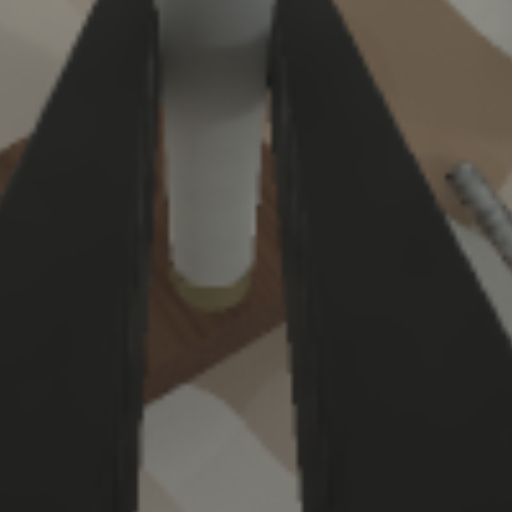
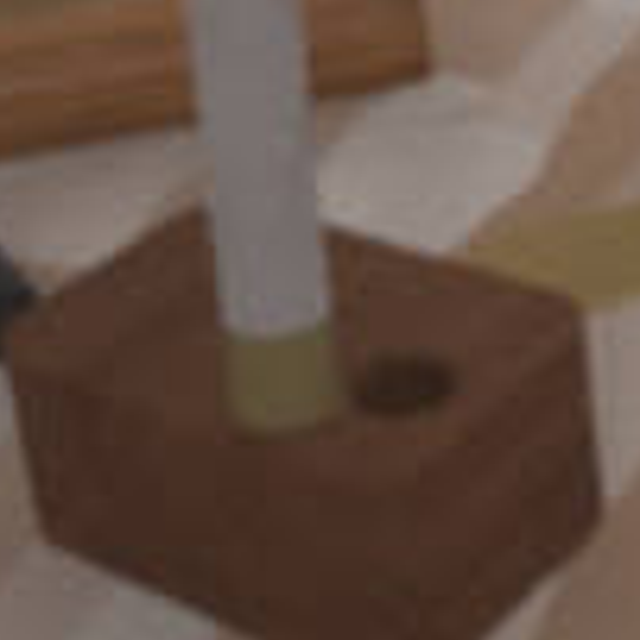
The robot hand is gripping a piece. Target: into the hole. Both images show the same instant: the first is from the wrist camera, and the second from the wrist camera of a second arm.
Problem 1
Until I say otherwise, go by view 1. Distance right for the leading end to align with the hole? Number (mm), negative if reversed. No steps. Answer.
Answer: -1.1
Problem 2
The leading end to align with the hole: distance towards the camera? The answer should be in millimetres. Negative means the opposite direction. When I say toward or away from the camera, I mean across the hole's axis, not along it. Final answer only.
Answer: -12.8
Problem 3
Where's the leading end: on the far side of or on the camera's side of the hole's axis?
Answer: Camera's side
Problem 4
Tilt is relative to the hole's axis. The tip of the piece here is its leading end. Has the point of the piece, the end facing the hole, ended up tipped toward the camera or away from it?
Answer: Toward the camera
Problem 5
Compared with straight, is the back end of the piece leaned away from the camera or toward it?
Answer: Away from the camera
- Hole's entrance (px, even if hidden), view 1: (211, 199)
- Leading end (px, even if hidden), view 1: (211, 277)
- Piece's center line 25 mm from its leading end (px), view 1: (212, 221)
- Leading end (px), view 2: (287, 409)
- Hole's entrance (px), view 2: (398, 381)
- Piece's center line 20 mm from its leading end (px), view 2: (269, 247)
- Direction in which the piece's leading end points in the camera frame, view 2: [0.07, 0.95, 0.30]
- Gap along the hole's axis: 0.4 mm
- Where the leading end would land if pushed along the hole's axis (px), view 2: (287, 413)
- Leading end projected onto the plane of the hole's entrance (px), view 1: (211, 277)
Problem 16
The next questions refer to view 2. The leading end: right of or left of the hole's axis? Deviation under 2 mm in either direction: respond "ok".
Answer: Left
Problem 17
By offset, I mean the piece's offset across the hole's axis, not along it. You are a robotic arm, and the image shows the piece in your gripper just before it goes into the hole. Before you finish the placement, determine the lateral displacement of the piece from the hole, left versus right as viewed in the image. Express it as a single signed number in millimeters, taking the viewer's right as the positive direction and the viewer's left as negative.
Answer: -12.6 mm
